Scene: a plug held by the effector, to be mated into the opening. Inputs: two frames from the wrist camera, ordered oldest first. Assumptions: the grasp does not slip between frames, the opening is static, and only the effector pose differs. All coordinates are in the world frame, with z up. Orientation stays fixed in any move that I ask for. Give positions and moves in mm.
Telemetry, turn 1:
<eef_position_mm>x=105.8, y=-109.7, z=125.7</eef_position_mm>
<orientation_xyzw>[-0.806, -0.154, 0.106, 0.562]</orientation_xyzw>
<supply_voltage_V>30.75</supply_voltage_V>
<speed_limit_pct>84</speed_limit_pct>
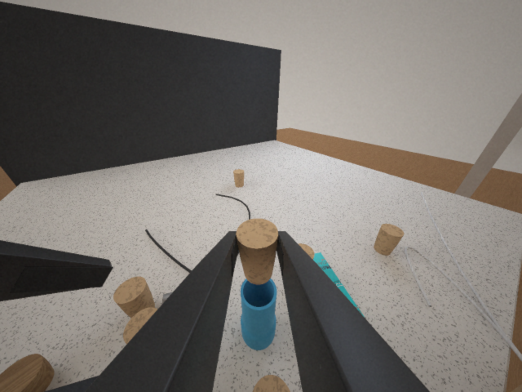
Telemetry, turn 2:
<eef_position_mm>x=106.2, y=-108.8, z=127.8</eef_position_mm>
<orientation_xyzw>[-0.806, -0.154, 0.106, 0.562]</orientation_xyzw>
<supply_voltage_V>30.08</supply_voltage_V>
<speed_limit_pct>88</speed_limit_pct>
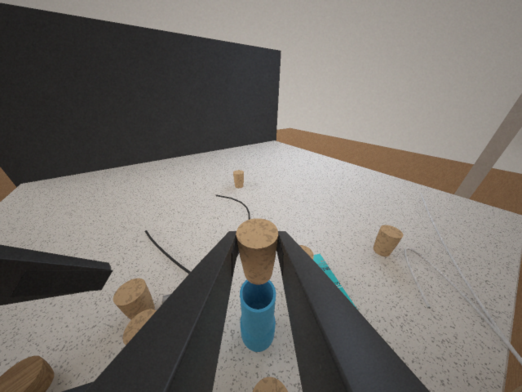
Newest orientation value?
[-0.806, -0.154, 0.106, 0.562]
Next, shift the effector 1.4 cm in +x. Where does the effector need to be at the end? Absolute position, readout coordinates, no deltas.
x=120.2, y=-108.8, z=127.8
